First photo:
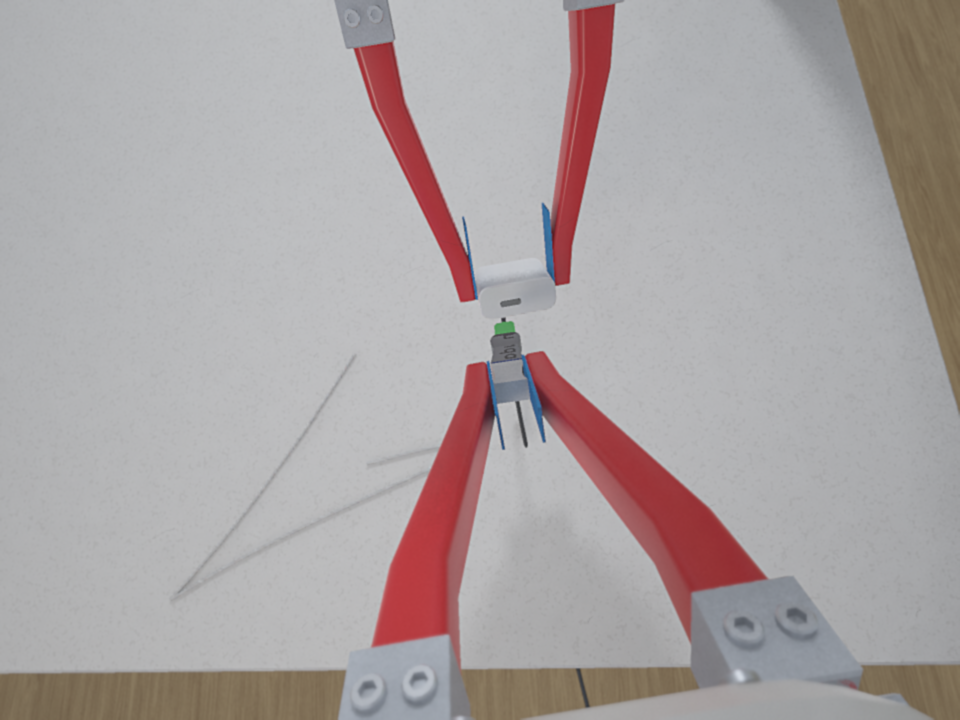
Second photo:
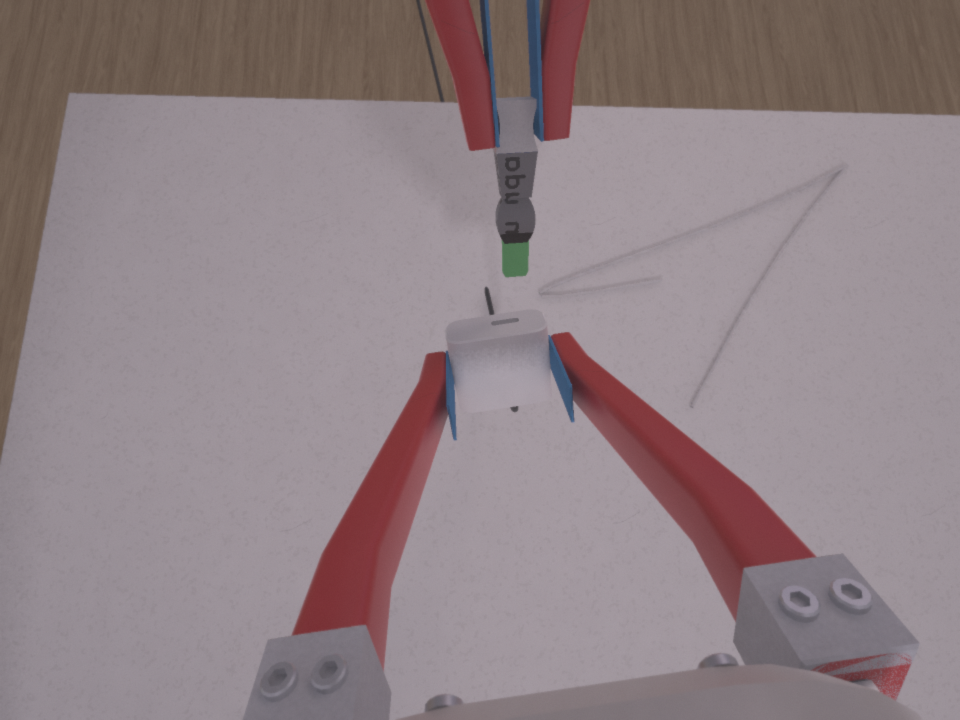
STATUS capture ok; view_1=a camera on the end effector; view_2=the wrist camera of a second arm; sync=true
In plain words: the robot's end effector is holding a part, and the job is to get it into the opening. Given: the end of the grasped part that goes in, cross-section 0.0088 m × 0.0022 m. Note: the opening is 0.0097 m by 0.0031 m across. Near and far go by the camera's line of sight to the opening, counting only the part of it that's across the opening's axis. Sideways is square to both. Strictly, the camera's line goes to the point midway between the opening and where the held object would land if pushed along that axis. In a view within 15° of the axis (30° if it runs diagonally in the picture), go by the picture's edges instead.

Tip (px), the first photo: (504, 323)
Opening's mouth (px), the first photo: (510, 302)
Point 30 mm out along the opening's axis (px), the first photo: (521, 329)
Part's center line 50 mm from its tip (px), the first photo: (510, 386)
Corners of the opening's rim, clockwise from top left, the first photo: (499, 301), (520, 297), (521, 304), (500, 307)
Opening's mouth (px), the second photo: (505, 321)
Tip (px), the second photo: (515, 275)
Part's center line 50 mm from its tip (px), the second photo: (514, 112)
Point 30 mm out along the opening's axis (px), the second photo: (494, 239)
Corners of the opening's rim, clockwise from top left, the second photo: (490, 321), (518, 317), (519, 321), (491, 325)
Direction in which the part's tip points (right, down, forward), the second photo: [0.04, 0.85, 0.52]
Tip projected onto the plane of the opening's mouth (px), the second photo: (519, 315)
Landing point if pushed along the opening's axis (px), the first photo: (499, 310)
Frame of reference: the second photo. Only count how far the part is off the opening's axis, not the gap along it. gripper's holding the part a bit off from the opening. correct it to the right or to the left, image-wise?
to the left
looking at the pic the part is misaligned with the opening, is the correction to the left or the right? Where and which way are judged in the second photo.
to the left
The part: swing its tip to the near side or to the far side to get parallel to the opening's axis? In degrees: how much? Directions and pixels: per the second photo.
Far side, 2 deg
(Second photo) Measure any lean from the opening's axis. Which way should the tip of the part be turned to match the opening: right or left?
Right
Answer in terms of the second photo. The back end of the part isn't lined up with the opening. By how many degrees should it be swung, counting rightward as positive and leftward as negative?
-5°
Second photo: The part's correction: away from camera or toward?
Toward the camera.
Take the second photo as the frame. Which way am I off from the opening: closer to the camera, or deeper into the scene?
Deeper into the scene.
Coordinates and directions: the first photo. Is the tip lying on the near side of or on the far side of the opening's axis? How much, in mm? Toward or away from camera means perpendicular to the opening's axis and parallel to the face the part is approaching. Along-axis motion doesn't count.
Far side, 1.7 mm
